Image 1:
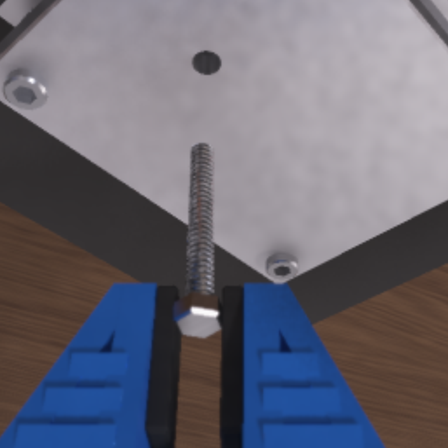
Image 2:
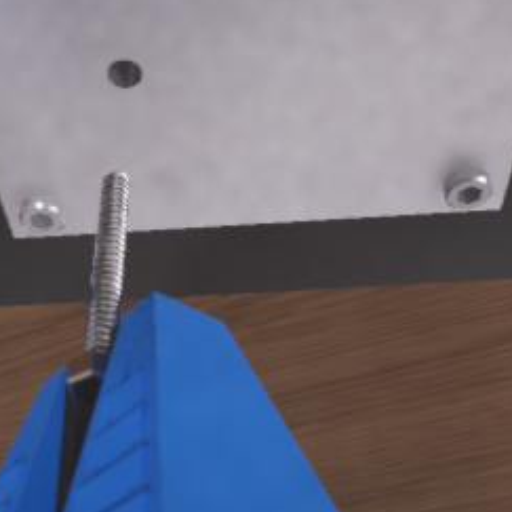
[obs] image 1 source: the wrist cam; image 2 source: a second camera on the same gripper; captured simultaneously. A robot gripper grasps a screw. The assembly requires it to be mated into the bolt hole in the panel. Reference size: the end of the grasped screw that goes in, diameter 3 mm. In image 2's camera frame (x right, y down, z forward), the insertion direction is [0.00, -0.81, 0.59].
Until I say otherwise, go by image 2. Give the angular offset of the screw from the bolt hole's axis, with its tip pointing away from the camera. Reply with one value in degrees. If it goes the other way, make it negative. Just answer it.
3
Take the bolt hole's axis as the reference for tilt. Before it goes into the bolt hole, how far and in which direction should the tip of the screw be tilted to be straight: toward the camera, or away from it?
3° toward the camera
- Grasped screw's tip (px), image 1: [202, 150]
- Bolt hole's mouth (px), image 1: [206, 63]
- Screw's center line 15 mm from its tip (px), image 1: [200, 241]
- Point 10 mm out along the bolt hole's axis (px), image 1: [204, 112]
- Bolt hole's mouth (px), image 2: [124, 74]
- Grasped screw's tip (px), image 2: [116, 180]
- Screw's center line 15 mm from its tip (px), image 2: [105, 289]
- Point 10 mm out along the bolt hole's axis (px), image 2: [121, 134]
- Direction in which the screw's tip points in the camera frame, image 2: [0.02, -0.78, 0.62]
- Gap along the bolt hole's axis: 17.1 mm
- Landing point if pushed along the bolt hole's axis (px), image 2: [123, 73]
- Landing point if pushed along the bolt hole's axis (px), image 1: [206, 61]
